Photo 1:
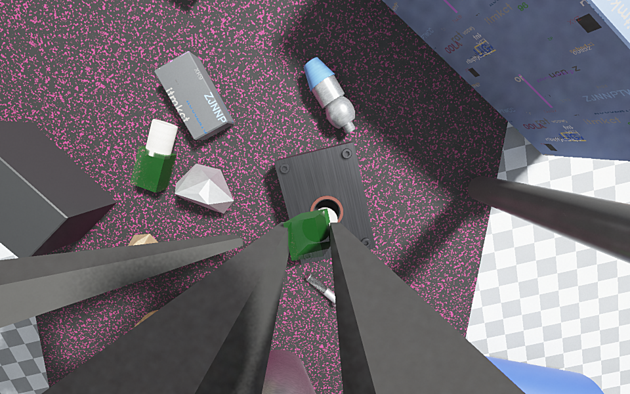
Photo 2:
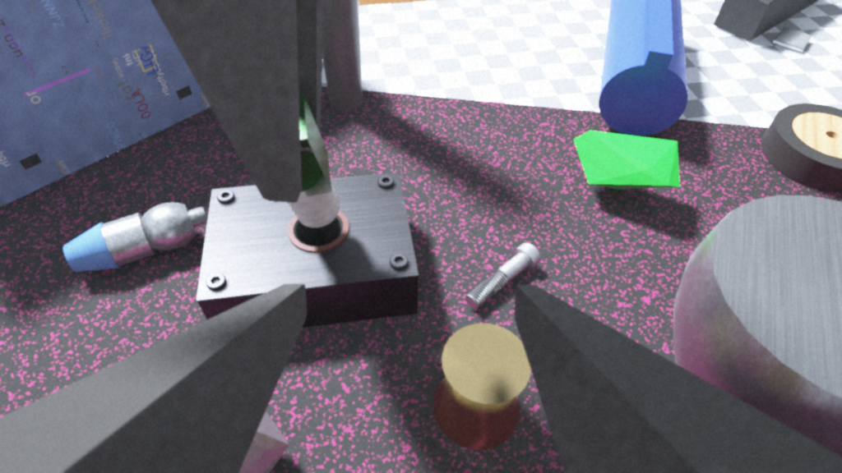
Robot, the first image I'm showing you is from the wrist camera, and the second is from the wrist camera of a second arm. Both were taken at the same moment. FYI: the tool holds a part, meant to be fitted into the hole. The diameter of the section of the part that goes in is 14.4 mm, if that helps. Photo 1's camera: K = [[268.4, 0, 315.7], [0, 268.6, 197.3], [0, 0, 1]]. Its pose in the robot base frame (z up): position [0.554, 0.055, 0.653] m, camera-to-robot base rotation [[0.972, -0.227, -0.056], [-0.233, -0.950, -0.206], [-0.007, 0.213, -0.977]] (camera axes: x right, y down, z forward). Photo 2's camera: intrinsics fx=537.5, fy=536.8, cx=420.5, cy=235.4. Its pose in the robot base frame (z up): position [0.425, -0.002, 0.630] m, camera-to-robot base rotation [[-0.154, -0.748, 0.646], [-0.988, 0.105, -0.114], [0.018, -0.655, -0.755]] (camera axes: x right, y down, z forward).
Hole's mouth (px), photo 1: (326, 212)
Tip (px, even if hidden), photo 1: (325, 219)
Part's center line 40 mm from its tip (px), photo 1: (305, 237)
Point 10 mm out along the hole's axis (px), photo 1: (327, 216)
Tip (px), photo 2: (318, 208)
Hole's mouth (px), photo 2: (318, 227)
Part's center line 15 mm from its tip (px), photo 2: (304, 183)
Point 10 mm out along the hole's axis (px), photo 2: (314, 207)
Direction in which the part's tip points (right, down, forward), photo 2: [0.10, 0.46, 0.89]
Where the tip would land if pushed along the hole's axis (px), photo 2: (322, 230)
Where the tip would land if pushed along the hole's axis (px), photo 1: (324, 214)
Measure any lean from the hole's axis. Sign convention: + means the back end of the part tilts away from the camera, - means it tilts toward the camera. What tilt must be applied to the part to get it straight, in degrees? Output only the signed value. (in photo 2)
+12
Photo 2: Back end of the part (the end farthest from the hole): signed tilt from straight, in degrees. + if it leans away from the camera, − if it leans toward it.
-12°
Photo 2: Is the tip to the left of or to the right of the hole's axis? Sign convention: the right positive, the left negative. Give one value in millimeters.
1.1
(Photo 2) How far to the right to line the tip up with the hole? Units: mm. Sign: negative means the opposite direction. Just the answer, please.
-1.1
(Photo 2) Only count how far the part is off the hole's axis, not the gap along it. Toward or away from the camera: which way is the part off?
Toward the camera
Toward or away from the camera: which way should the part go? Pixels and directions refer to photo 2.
Away from the camera
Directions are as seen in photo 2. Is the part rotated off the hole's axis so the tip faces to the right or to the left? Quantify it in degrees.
Right, 10°
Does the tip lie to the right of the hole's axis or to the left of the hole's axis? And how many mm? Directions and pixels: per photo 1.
Left, 1.3 mm
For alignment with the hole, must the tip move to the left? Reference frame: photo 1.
No
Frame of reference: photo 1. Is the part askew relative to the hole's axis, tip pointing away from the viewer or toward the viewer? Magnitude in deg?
Away, 7°
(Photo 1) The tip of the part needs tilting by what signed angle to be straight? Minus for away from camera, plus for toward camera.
+7°
